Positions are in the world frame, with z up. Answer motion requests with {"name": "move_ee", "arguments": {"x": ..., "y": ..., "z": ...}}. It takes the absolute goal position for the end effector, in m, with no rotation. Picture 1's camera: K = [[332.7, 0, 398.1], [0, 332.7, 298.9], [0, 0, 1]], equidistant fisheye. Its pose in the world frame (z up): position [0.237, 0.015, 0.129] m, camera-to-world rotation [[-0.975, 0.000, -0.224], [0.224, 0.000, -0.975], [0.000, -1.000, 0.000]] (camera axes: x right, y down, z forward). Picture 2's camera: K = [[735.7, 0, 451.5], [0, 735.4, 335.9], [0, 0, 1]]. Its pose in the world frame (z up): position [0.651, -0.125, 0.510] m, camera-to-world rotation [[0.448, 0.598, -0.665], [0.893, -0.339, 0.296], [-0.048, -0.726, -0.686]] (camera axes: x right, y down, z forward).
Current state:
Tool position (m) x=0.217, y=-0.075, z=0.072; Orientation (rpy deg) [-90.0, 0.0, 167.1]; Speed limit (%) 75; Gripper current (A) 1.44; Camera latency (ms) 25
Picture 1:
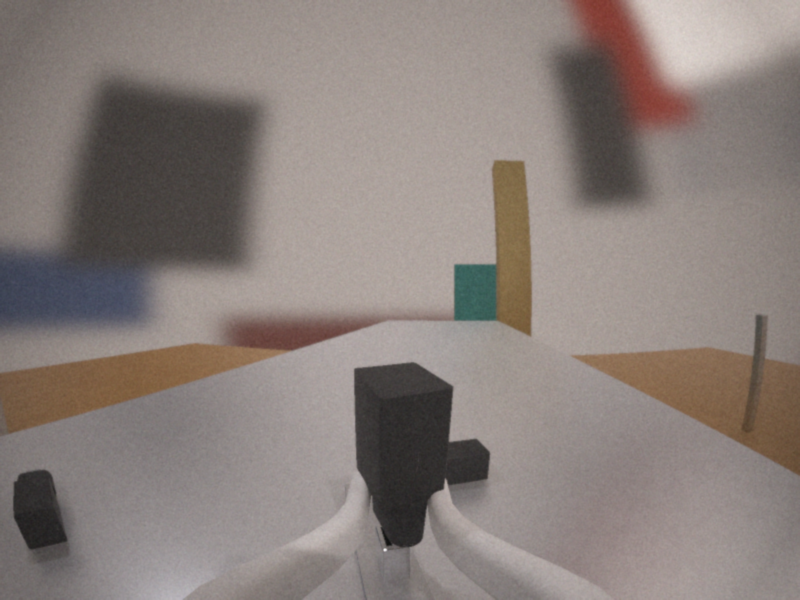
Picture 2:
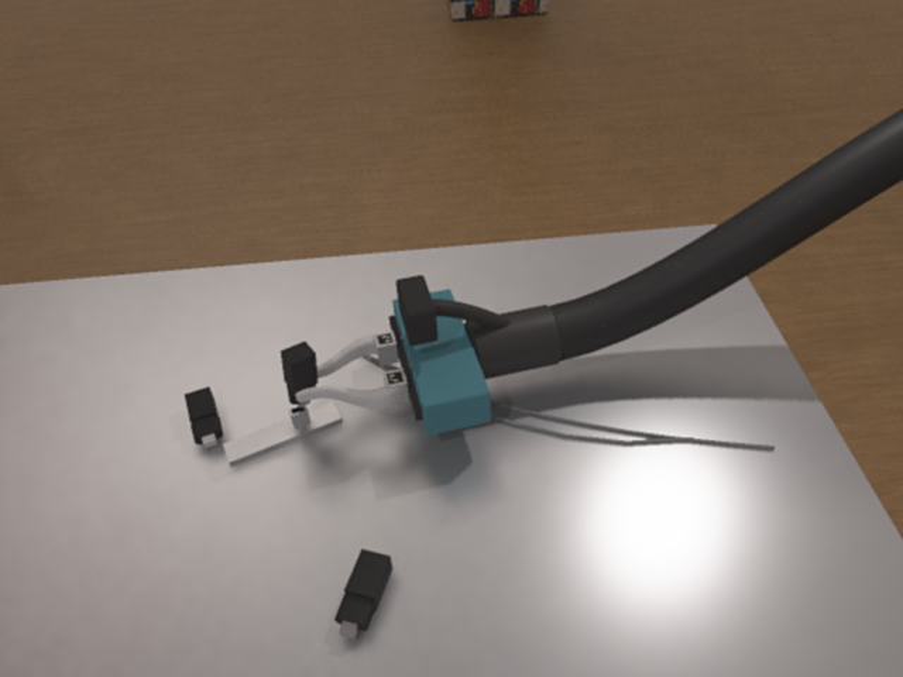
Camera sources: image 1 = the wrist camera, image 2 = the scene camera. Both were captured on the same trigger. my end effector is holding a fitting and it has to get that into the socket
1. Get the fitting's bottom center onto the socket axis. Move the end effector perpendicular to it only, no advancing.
{"name": "move_ee", "arguments": {"x": 0.217, "y": -0.081, "z": 0.072}}
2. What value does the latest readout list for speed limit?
75%
